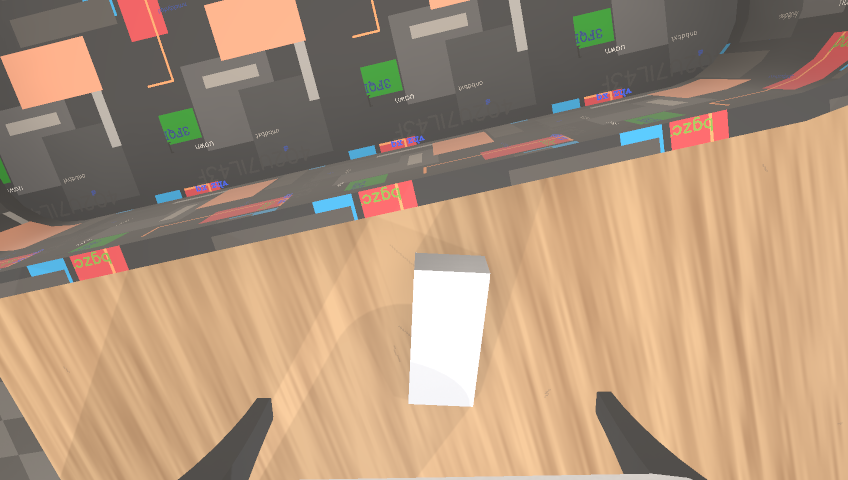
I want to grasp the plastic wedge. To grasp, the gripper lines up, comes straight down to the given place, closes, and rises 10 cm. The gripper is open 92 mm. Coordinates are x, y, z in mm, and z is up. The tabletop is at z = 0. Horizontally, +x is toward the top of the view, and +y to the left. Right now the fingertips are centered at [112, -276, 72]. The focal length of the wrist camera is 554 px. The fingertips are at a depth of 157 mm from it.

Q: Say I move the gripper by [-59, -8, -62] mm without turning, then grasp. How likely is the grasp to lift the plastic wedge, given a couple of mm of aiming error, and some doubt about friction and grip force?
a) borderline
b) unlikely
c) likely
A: b

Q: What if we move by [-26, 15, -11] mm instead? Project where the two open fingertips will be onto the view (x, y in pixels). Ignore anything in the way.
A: [240, 460] and [530, 455]

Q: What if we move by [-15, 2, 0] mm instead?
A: [269, 451] and [584, 445]

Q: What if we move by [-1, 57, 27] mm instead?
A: [3, 476] and [388, 470]

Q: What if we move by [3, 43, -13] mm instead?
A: [143, 372] and [443, 366]

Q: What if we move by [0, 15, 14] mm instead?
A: [201, 438] and [555, 432]
